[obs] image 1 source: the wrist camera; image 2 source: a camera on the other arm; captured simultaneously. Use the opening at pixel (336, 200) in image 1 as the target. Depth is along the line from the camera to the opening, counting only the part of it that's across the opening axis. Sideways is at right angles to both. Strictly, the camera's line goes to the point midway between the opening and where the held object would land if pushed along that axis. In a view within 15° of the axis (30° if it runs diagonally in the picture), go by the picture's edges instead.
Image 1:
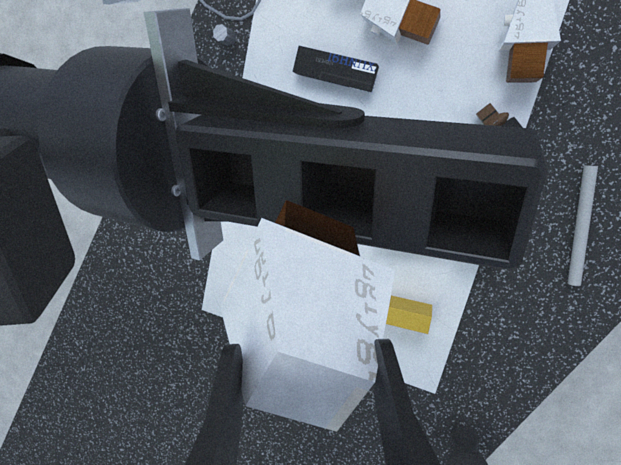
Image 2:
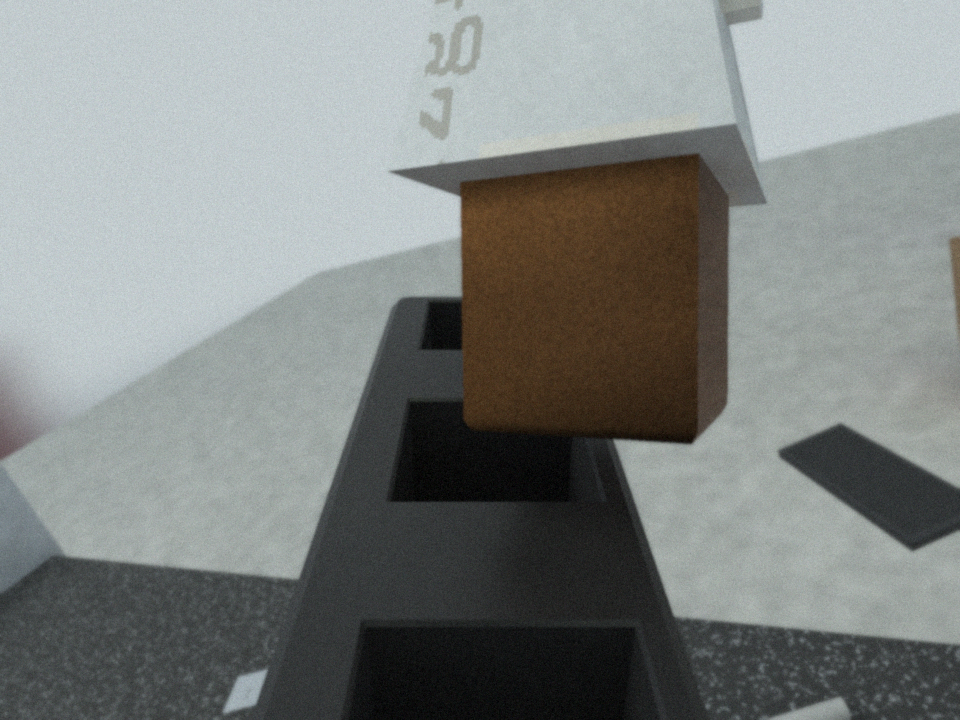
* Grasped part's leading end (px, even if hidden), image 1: (304, 241)
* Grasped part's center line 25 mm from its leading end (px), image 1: (305, 284)
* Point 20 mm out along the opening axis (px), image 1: (316, 228)
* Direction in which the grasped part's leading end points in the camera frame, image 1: [-0.03, -0.50, 0.87]
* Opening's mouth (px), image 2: (494, 442)
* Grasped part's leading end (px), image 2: (605, 421)
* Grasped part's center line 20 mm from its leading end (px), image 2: (604, 252)
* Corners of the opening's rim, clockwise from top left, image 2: (410, 398), (575, 398), (602, 499), (390, 499)
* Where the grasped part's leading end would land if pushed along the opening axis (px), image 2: (599, 480)
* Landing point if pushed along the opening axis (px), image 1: (313, 229)
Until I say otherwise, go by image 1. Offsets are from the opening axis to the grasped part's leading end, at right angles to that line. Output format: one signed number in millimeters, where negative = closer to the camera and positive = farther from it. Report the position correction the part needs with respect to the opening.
-15.6
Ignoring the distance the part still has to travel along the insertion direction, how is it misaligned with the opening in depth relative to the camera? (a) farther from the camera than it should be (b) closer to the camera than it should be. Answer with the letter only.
a
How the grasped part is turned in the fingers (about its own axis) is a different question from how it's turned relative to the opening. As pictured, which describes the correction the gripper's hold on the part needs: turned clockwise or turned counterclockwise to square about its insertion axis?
It needs to be turned counterclockwise.
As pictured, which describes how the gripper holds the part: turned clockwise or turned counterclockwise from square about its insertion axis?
It's held turned clockwise from square.
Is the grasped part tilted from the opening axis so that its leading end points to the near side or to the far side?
Far side
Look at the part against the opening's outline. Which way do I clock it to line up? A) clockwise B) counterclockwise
B
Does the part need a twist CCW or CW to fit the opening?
It needs a 26.3° twist CCW.
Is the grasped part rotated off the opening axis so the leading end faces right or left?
Left
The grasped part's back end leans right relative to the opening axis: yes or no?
Yes
